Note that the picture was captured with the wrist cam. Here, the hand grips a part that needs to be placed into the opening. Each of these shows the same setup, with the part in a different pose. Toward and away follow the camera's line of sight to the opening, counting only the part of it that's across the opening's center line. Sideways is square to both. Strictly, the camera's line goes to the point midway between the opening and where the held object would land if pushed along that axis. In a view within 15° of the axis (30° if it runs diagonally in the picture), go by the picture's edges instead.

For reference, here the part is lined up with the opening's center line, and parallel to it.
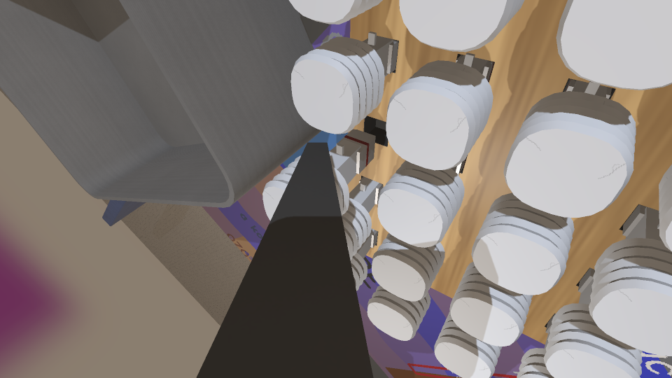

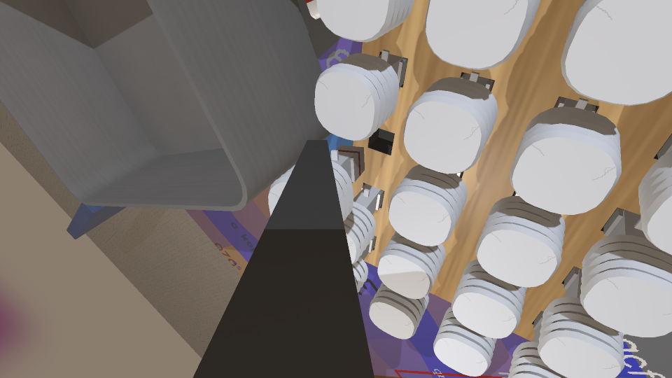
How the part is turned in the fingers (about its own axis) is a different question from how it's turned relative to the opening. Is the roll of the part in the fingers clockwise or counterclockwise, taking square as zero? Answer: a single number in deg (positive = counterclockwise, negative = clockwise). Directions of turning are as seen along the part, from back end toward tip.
+9.6
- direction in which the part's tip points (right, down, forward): [0.39, -0.44, 0.81]
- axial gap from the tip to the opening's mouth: 16.4 mm

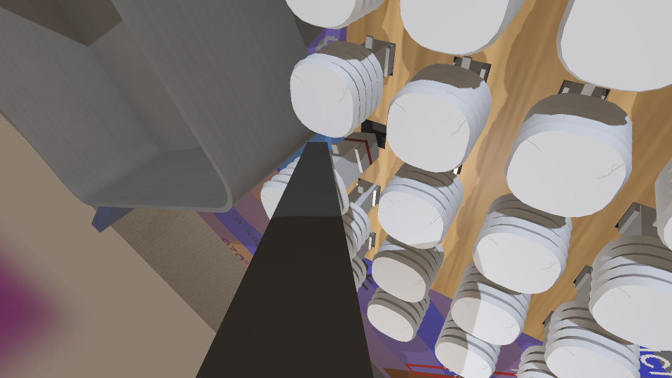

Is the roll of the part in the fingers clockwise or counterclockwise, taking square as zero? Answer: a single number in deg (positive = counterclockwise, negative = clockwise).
+16.2

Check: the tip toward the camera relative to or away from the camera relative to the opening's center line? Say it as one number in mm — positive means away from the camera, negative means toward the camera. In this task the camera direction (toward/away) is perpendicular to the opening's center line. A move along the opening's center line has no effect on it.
-2.1
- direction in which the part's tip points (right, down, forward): [0.57, -0.56, 0.60]
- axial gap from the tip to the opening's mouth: 7.9 mm

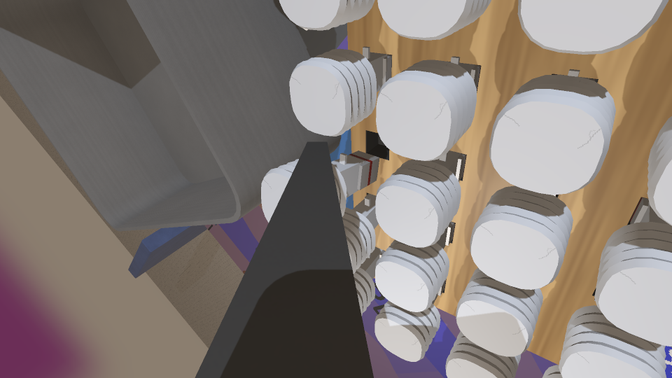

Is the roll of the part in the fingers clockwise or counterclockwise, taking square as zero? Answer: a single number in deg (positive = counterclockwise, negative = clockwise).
+6.3
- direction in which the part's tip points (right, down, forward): [0.61, -0.32, 0.72]
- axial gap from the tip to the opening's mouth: 10.6 mm

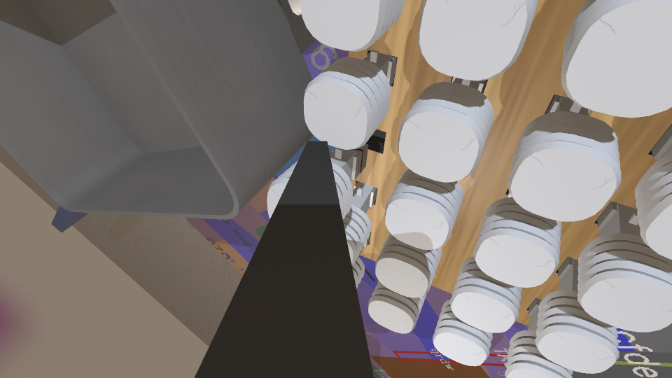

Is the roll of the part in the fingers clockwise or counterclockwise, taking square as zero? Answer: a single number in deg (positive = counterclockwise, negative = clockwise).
0.0

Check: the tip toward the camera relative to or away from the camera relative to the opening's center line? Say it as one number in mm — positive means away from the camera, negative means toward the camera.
-0.4
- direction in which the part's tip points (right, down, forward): [0.43, -0.49, 0.76]
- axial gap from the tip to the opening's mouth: 11.4 mm

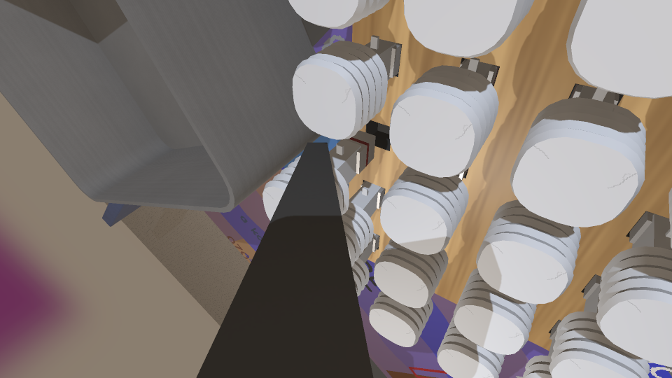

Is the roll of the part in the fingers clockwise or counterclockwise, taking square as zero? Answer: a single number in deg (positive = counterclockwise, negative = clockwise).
0.0
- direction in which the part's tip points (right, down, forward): [0.54, -0.56, 0.63]
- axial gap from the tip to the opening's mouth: 6.5 mm

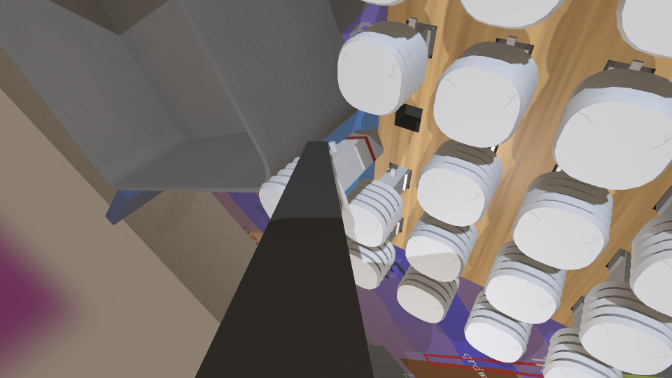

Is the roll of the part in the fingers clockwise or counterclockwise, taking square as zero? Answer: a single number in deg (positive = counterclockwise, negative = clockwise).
+24.8
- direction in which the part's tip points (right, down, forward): [0.62, -0.58, 0.54]
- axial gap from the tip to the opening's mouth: 21.9 mm

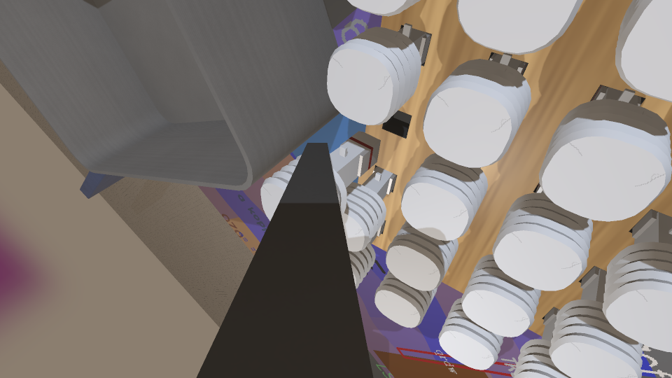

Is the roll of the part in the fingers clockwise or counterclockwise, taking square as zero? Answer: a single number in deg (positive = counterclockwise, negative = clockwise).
-3.9

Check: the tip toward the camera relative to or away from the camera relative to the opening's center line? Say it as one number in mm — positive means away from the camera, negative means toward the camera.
+3.8
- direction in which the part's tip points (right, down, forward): [0.61, -0.52, 0.60]
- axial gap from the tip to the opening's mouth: 15.7 mm
